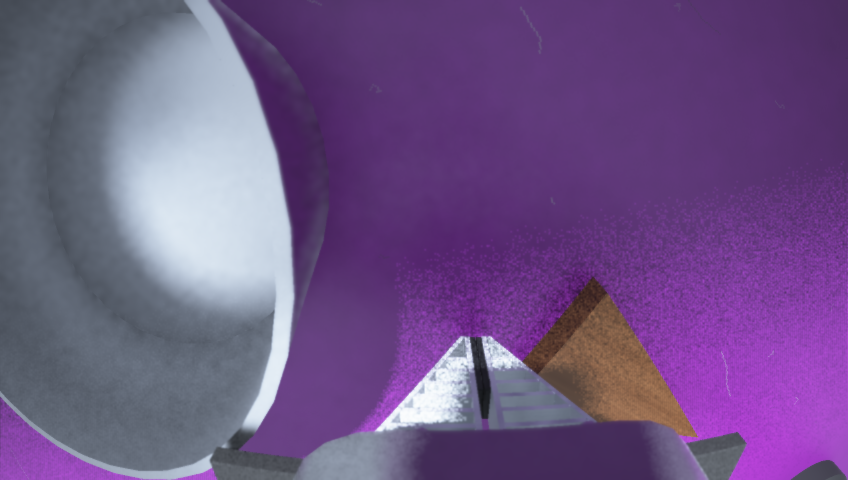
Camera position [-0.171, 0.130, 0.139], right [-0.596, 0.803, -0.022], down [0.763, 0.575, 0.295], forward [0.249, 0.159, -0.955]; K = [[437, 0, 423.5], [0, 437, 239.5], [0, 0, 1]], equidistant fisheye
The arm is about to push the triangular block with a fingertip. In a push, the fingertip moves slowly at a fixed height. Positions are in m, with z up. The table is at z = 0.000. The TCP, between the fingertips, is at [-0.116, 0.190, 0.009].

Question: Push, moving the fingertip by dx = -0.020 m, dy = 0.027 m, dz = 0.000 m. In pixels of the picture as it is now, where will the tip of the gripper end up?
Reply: [568, 348]

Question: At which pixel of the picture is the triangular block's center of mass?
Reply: [608, 377]

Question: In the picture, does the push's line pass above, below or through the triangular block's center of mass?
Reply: Above it

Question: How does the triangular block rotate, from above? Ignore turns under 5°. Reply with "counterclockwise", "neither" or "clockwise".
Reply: clockwise
